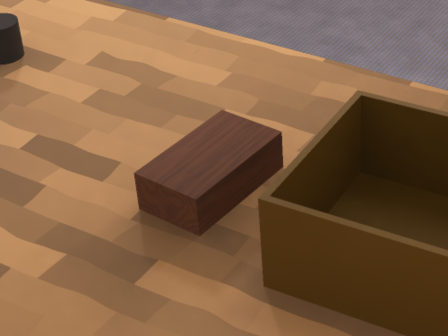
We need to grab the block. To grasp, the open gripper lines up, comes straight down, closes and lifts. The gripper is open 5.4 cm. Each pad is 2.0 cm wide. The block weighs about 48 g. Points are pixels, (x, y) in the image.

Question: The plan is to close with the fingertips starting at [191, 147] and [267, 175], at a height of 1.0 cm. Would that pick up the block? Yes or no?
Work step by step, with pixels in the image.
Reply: Way in: clear.
The fingers overlap it by 1.4 cm from their tips.
Width at the pads: 4.3 cm
Once gripped, the pads press on it head-on.
Weight: about 48 g
Center of mass: [211, 169], 1.4 cm horizontally from the middle of where it's gripped
The pads can hold that.
Answer: Yes
